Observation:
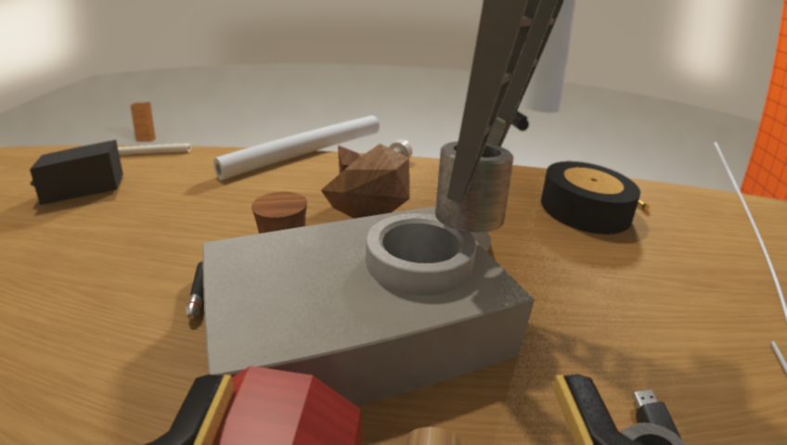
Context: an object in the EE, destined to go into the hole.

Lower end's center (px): (469, 216)
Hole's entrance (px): (421, 239)
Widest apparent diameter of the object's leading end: 69 px
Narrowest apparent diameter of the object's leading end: 28 px
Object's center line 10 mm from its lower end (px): (473, 189)
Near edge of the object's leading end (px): (469, 232)
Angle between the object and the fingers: 13.9°
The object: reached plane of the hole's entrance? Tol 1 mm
No
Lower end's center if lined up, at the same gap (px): (422, 224)
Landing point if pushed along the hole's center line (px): (467, 230)
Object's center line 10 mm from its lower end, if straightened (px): (473, 190)
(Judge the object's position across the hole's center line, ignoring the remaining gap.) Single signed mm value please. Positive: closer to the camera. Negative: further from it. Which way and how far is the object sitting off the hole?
-9
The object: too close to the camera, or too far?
Too far
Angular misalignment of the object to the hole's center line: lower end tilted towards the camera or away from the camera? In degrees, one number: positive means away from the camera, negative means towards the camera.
-3.9
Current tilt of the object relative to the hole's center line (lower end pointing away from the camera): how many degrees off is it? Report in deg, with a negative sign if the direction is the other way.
-3.9
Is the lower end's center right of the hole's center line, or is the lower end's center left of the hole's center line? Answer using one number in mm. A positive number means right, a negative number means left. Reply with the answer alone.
15
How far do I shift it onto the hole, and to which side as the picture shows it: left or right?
15 mm to the left
